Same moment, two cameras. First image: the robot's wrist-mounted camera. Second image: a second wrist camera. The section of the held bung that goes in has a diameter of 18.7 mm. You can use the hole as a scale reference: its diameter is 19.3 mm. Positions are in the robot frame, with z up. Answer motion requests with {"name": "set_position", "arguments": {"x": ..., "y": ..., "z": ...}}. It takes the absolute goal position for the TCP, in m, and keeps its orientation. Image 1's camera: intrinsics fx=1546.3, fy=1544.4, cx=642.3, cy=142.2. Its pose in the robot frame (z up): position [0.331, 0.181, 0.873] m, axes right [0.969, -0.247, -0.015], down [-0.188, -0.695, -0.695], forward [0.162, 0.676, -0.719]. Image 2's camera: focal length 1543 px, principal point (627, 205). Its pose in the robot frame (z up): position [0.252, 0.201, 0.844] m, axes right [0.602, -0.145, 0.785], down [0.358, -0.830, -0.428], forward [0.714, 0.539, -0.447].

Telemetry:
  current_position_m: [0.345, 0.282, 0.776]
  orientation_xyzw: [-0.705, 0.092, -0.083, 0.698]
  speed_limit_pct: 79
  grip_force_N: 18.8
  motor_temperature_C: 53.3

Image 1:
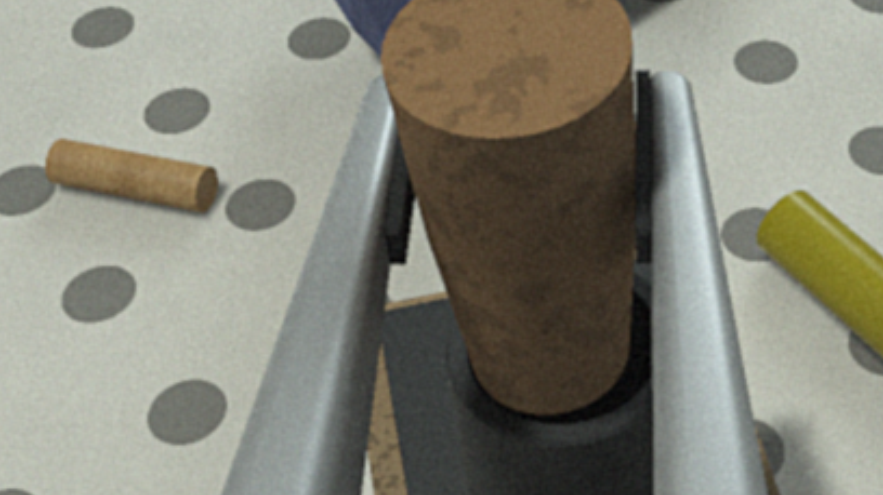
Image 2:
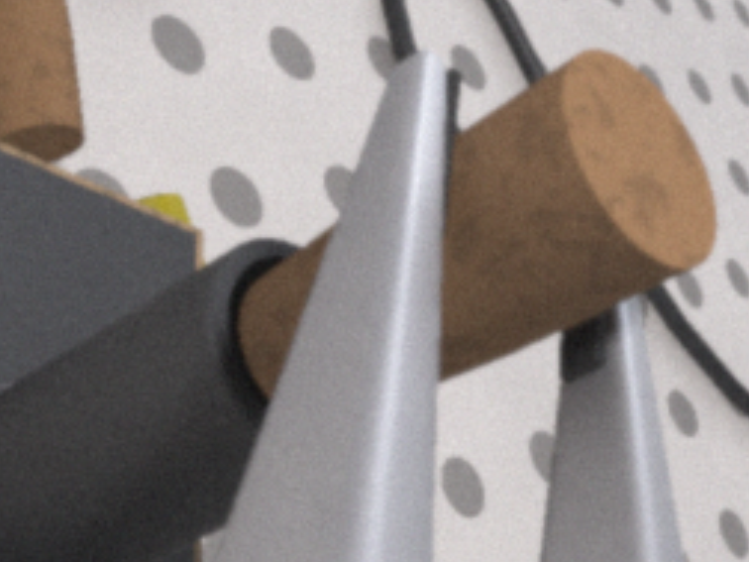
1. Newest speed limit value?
79%

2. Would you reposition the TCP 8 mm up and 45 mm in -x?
{"name": "set_position", "arguments": {"x": 0.300, "y": 0.282, "z": 0.784}}
